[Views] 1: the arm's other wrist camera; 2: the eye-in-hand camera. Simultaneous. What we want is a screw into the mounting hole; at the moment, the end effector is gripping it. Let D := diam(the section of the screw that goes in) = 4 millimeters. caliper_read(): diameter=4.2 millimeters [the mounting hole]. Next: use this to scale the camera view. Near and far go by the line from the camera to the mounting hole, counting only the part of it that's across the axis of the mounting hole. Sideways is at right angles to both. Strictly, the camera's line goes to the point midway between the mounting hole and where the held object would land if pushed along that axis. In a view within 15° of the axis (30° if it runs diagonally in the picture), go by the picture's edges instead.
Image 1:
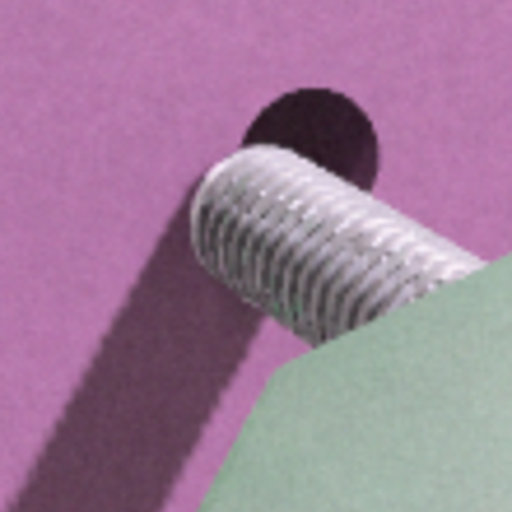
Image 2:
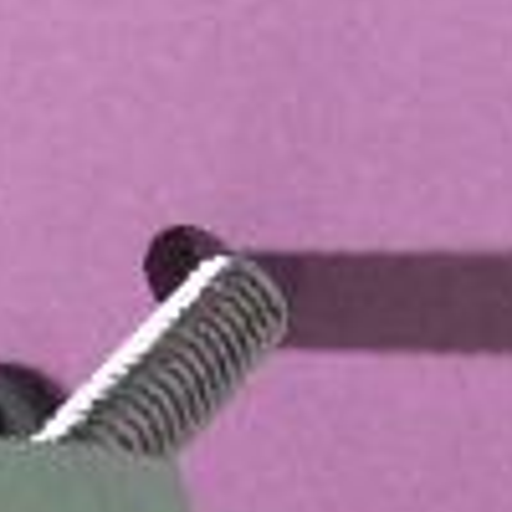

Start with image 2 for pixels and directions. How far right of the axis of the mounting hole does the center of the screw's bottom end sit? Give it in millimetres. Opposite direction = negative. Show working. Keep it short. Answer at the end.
Tip at (242, 303), mounting hole at (195, 278)
Gap along the axis ≈ 0.3 mm
Pushed straight in, it lands at (245, 300)
Its miss has a component of 52.2 px right
Scale that way ≈ 27.98 px/mm
Offset = 52.2 / 27.98 = 1.9 mm
=> 1.9
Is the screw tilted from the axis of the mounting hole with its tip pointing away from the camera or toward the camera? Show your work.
If it were straight, the screw would be seen about 38° from end-on
It's seen about 35° from end-on
Its tail end leans 38 - 35 = 3° toward the camera, so its tip points away from the camera
=> away
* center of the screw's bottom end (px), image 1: (252, 214)
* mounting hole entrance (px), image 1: (308, 163)
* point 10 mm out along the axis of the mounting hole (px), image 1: (457, 237)
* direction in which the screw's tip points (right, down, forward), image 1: [-0.50, -0.06, 0.86]
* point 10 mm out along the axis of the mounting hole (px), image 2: (71, 415)
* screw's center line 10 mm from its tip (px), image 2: (124, 429)
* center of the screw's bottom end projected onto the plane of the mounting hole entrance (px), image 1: (249, 212)
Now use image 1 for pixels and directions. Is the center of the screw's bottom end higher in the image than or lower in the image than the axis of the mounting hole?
lower
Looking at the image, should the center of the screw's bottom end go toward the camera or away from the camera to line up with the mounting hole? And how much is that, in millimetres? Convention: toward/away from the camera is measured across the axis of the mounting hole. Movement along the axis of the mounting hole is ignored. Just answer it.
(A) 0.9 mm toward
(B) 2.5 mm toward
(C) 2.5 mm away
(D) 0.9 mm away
D
